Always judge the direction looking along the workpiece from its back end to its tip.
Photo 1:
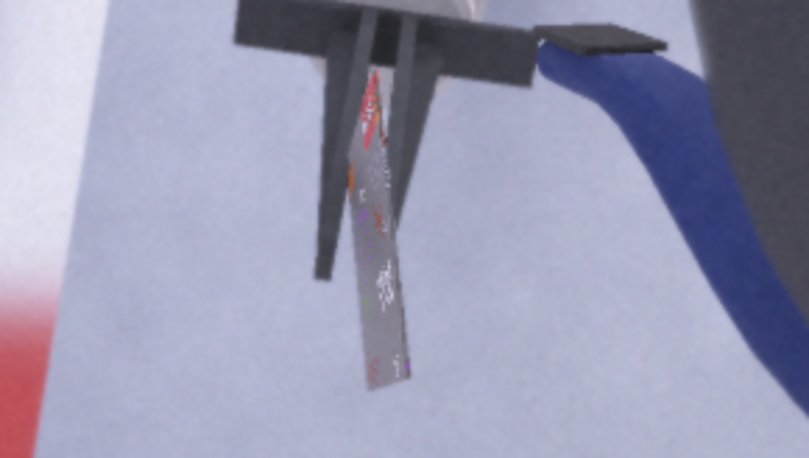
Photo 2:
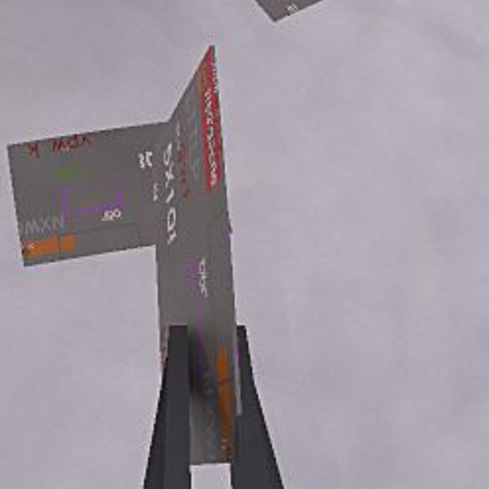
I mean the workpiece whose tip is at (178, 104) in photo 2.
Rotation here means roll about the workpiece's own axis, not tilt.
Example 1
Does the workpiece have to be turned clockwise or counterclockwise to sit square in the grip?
counterclockwise
